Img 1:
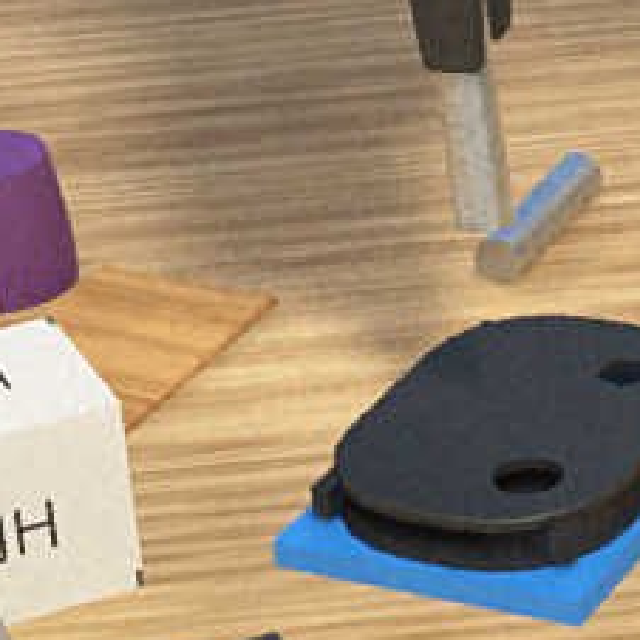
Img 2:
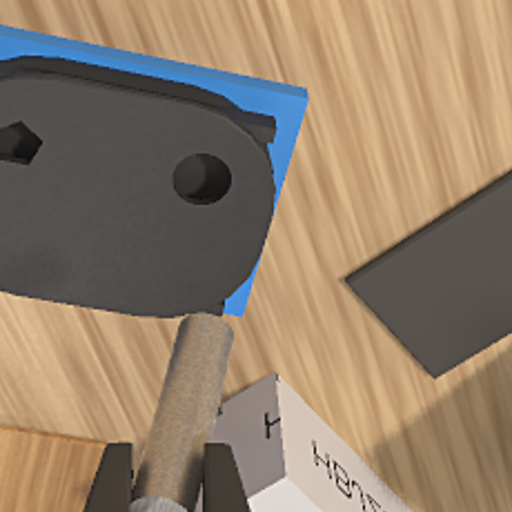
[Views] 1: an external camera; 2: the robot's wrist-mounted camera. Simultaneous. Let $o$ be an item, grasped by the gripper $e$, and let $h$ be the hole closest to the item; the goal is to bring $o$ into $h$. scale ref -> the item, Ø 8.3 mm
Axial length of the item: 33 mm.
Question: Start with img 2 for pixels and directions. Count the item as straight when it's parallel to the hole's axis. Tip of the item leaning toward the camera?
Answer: Yes

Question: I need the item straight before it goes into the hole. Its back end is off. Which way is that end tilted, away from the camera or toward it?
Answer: Away from the camera.

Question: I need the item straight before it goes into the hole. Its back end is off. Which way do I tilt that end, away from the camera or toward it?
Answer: Toward the camera.

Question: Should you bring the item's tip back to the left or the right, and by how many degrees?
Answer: The left, 11°

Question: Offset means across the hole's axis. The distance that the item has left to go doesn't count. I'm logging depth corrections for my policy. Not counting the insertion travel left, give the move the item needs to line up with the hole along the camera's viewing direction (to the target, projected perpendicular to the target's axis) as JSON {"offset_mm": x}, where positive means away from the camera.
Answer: {"offset_mm": -2.8}

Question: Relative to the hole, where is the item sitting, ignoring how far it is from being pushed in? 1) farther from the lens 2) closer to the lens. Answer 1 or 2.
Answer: 1

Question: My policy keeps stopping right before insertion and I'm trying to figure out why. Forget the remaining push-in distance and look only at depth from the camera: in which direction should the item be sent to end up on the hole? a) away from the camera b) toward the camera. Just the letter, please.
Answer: b
